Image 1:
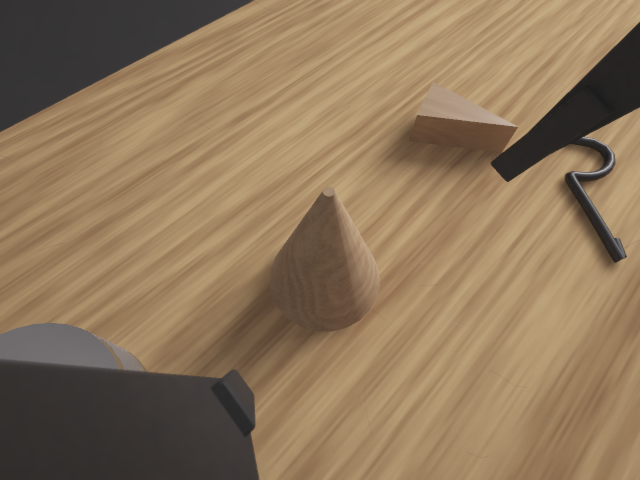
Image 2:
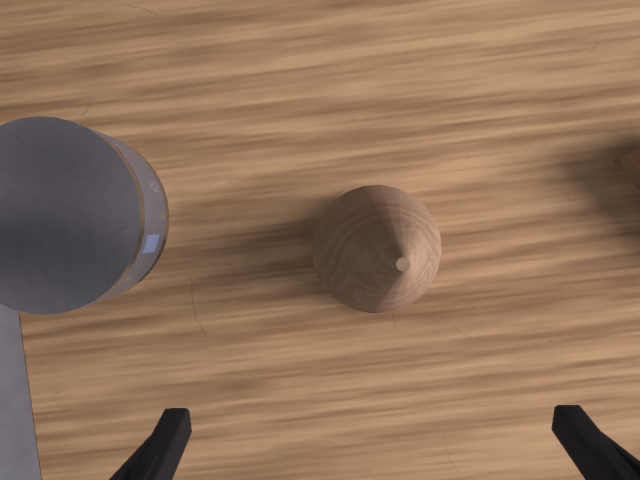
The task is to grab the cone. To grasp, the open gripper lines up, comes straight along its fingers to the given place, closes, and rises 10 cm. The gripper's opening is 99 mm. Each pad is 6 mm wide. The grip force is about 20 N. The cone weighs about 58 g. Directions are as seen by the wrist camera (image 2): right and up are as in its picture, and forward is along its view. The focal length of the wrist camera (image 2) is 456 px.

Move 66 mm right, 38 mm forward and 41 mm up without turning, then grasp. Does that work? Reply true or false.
false

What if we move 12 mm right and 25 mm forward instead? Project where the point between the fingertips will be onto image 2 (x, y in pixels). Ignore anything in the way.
(398, 388)

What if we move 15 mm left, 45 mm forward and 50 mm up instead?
(316, 237)
